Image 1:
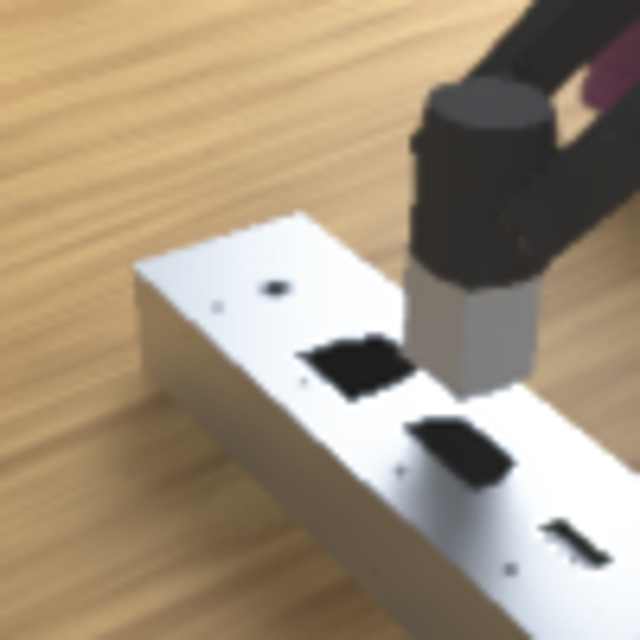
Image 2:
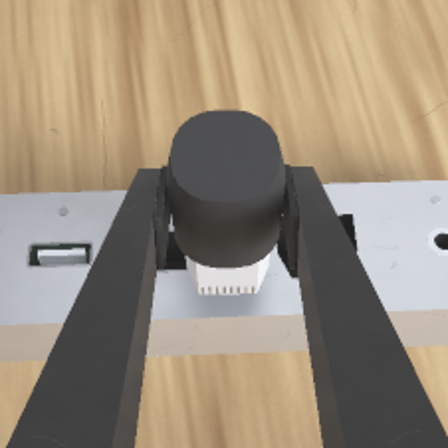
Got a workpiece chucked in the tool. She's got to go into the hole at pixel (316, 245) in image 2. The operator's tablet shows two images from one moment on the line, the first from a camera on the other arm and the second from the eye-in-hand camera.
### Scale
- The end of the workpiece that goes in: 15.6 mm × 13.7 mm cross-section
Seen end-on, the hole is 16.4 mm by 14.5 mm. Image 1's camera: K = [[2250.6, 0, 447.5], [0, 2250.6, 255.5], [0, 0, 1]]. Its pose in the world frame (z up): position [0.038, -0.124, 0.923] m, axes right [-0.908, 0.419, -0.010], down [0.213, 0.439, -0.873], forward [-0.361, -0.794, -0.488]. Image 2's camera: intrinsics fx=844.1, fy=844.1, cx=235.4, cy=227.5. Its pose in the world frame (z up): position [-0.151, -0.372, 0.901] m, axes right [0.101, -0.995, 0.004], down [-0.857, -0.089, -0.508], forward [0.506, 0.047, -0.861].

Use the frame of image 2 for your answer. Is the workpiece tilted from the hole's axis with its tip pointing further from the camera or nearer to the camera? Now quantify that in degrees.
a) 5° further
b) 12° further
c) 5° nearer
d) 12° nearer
a
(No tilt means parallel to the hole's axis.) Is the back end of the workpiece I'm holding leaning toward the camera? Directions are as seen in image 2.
Yes.
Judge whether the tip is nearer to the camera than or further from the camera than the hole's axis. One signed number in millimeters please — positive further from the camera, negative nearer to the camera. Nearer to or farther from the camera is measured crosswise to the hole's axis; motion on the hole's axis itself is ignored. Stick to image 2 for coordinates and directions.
-8.9
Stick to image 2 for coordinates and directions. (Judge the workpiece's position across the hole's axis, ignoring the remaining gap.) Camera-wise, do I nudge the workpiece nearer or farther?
farther
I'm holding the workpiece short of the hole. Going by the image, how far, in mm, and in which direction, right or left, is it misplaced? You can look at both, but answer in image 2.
17.4 mm, left
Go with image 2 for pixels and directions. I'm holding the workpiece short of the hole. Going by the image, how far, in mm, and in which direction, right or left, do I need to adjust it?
17.4 mm, right
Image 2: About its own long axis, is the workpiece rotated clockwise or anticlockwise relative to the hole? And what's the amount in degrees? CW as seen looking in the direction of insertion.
Clockwise, 2°
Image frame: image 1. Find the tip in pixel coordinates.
(470, 368)
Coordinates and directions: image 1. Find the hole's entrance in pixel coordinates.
(364, 363)
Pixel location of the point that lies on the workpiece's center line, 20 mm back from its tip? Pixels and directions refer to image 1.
(480, 240)
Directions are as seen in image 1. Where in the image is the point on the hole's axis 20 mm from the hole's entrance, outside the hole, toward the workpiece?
(360, 242)
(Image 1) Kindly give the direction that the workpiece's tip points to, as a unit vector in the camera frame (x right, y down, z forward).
[-0.06, 0.89, 0.45]
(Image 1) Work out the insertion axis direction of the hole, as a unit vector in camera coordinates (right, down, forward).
[0.01, 0.87, 0.49]
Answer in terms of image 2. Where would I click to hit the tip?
(227, 261)
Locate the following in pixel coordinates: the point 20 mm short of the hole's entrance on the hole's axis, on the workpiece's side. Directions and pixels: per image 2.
(326, 192)
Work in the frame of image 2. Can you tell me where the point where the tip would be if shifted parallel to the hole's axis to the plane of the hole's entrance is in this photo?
(227, 276)
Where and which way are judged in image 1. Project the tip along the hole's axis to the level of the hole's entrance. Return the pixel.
(471, 408)
